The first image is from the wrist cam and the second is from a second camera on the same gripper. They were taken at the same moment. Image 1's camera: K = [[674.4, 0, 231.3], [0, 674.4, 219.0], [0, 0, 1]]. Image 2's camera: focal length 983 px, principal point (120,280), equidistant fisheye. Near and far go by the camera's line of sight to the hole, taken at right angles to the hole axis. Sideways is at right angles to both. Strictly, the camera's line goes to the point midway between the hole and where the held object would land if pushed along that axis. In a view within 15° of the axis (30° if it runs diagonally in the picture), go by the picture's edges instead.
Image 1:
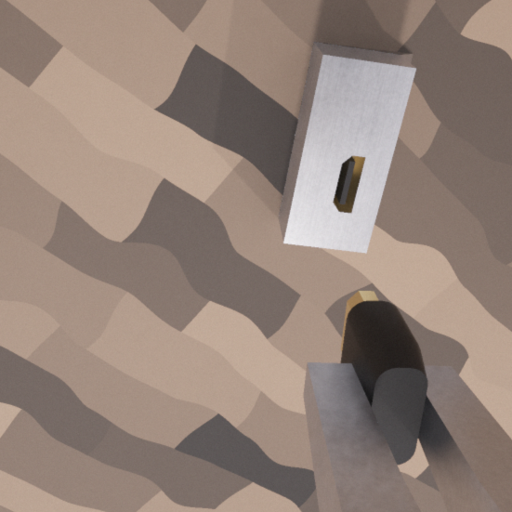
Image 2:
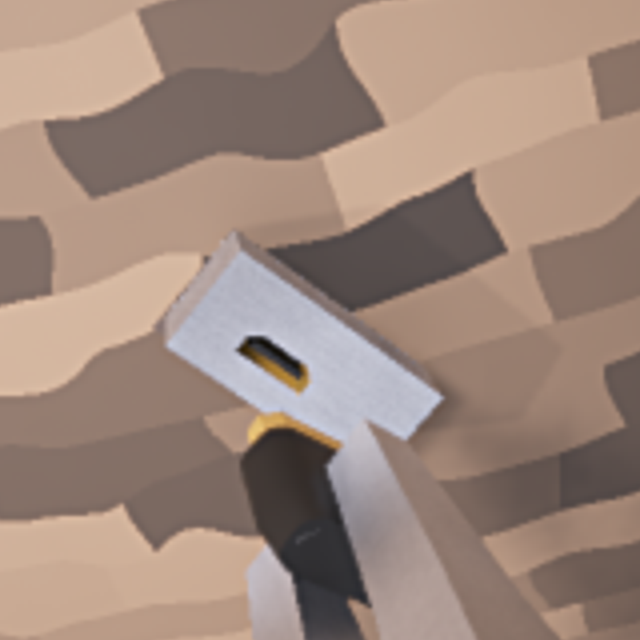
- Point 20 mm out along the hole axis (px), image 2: (291,411)
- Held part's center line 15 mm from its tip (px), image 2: (328,505)
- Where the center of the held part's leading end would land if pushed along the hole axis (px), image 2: (262,310)
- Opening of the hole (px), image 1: (347,184)
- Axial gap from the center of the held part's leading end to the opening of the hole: 48 mm
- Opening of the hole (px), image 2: (276,362)
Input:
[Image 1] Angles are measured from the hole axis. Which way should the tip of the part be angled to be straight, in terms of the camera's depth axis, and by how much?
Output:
Toward the camera, 4.4°
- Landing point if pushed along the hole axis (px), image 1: (316,211)
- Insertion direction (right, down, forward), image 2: [0.03, -0.31, 0.95]
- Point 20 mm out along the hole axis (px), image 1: (365,221)
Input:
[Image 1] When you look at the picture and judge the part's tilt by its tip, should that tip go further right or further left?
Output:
The tip should go further right.
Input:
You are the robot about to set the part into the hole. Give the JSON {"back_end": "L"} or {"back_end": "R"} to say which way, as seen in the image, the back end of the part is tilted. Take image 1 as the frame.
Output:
{"back_end": "R"}
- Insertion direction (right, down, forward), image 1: [-0.03, -0.43, 0.90]
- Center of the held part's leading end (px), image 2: (301,439)
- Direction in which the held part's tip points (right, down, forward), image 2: [-0.04, -0.35, 0.93]
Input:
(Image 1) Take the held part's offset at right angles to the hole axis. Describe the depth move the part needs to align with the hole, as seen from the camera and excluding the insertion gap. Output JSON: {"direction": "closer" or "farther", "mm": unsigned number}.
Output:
{"direction": "closer", "mm": 3}
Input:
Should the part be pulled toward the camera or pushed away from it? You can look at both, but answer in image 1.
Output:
pulled
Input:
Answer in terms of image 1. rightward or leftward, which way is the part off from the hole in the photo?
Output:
leftward
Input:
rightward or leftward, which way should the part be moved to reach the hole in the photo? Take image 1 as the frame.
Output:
rightward
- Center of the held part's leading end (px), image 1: (355,325)
